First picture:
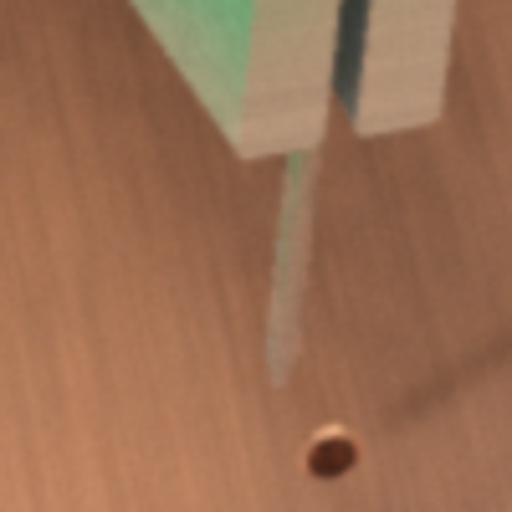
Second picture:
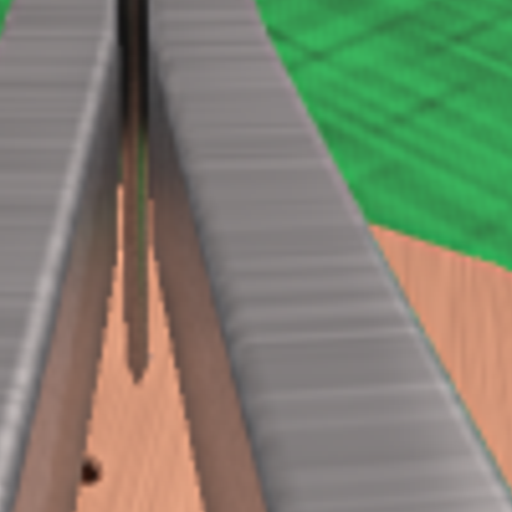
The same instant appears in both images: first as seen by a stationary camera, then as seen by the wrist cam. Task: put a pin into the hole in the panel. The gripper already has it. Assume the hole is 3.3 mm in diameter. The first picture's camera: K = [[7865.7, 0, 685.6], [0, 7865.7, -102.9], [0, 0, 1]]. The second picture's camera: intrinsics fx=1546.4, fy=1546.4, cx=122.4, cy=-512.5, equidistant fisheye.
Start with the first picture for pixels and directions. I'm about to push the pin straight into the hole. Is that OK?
Not yet. Tilt the pin's rear end 20° to the left and 3° toward the viewer, pivoting on its tip. Move the pin 1 mm to the right and 2 mm away from the viewer. Then push it straight in.
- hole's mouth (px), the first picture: (329, 452)
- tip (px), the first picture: (277, 390)
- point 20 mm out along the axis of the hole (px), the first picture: (251, 265)
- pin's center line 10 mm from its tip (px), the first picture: (290, 274)
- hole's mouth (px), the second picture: (80, 467)
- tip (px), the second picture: (137, 385)
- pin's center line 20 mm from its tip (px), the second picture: (135, 204)
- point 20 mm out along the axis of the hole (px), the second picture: (164, 308)
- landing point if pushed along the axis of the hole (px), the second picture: (98, 459)
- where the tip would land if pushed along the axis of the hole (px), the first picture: (315, 480)
